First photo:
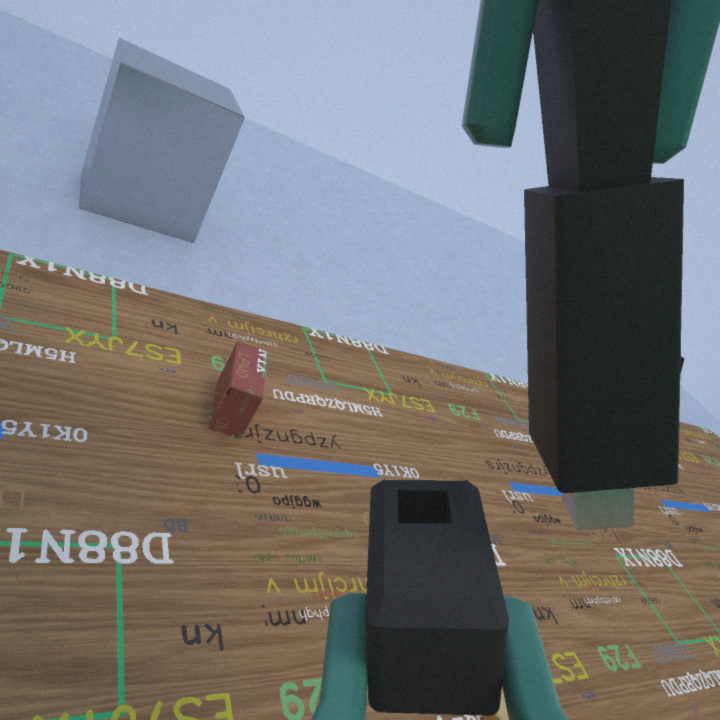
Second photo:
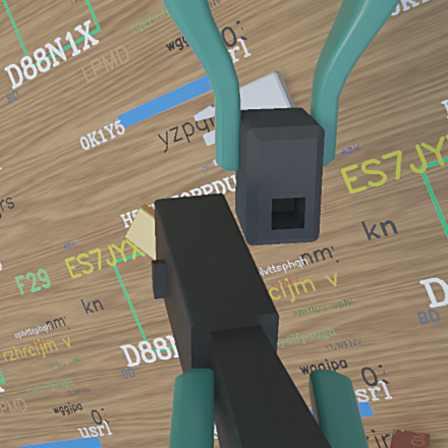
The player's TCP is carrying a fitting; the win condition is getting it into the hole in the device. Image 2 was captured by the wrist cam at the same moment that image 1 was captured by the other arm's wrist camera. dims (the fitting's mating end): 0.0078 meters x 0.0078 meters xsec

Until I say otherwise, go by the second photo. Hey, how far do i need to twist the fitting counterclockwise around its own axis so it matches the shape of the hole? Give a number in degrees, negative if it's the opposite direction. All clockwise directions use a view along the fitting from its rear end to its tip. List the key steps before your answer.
Across its tip, its midline runs from (164, 212) to (198, 209)
Matched to the hole, that would run from (164, 212) to (198, 209)
So it's rolled about 0°
Answer: 0

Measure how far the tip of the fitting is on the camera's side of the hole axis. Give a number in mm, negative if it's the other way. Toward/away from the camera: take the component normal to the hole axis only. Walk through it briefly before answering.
The second photo: tip at (181, 210), hole at (288, 213)
The first photo: tip at (595, 514), hole at (424, 506)
Let g be the gap along the axis, d the offset away from the second photo's camera, and s the offset to the right in the second photo
s ≈ -23.2 mm
In the second photo it looks -12.2 mm out along the axis: 0.48 g + 0.86 d + 0.15 s = -12.2
In the first photo it looks 0.2 mm out along the axis: 0.78 g + 0.57 d - 0.24 s = 0.2
Solving: g = 0.9 mm, d = -10.6 mm
Answer: 10.6

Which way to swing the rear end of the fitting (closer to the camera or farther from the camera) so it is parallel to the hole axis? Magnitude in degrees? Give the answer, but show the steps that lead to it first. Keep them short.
If it were straight, the fitting would be seen about 25° from end-on
It's seen about 32° from end-on
Its rear end leans 32 - 25 = 7° farther from the camera, so its tip points closer to the camera
Answer: 7 deg closer

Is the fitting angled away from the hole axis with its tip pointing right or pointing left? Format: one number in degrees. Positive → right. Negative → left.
-4
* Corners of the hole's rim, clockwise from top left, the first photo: (397, 490), (447, 490), (452, 523), (398, 523)
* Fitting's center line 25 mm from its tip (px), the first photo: (595, 356)
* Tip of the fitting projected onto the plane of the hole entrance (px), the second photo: (181, 209)
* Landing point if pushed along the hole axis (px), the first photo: (594, 518)

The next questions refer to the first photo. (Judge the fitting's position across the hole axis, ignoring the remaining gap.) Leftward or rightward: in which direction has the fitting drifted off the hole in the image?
Rightward

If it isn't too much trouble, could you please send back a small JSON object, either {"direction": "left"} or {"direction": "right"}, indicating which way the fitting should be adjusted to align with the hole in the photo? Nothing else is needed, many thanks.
{"direction": "left"}
